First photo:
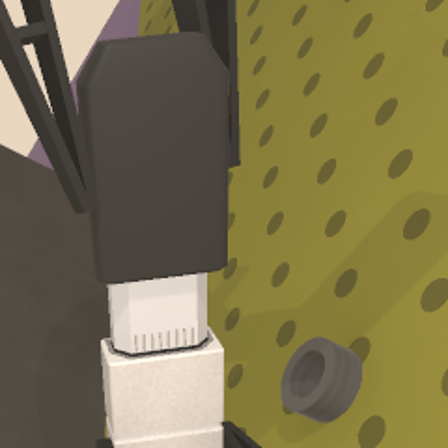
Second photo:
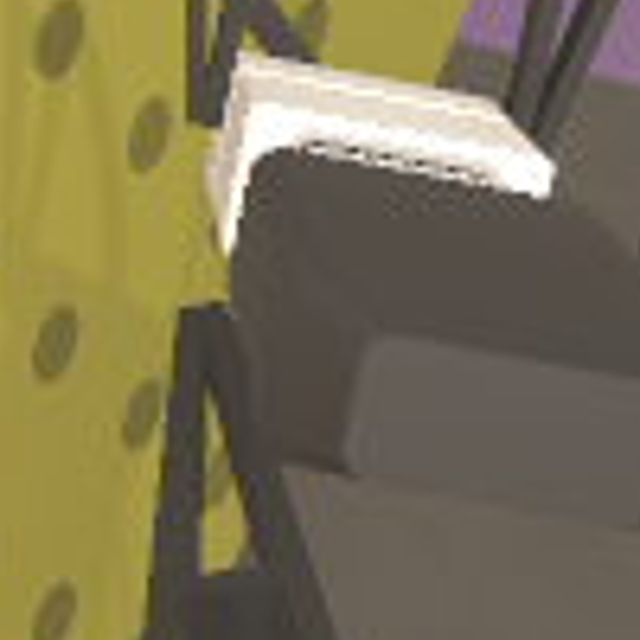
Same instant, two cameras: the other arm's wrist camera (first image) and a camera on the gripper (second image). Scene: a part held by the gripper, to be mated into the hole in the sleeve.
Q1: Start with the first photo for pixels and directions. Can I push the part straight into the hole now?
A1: Yes. It's lined up and straight, so guide it straight in.
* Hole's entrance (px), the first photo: (160, 343)
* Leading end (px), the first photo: (160, 342)
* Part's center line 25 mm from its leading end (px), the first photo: (156, 219)
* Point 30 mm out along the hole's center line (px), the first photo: (156, 195)
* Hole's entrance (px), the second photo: (388, 207)
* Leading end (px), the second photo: (388, 208)
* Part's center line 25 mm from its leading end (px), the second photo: (432, 290)
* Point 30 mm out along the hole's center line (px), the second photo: (442, 302)
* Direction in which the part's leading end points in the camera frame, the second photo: [-0.02, -0.16, 0.99]
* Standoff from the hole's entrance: 0 mm
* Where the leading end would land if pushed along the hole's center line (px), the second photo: (388, 207)
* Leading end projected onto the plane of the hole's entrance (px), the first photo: (160, 343)
